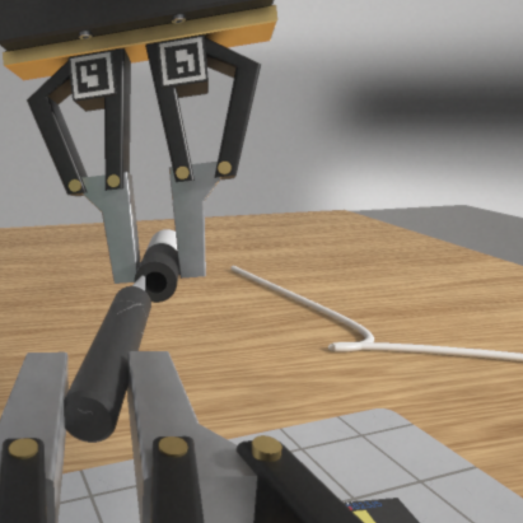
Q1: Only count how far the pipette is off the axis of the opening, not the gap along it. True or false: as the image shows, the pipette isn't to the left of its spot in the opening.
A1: False
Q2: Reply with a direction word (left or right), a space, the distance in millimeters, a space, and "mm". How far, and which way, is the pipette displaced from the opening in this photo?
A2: left 4.9 mm
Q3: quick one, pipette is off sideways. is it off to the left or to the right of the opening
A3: to the left
